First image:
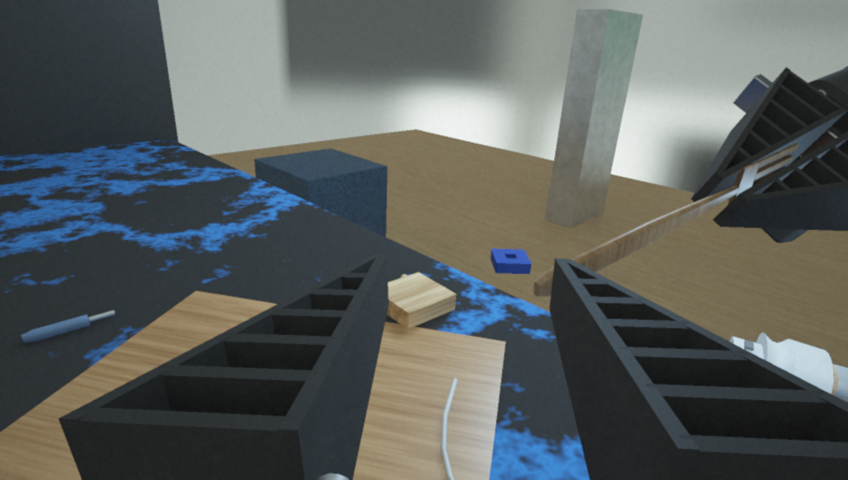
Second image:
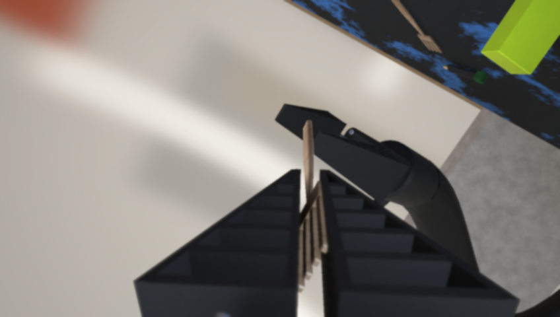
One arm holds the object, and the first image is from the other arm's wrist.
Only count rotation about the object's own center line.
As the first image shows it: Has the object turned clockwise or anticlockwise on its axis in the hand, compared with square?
anticlockwise

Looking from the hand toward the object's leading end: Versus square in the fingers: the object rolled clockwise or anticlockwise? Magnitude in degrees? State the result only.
23 degrees clockwise

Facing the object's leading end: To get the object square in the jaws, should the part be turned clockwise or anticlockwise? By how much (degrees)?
23 degrees clockwise
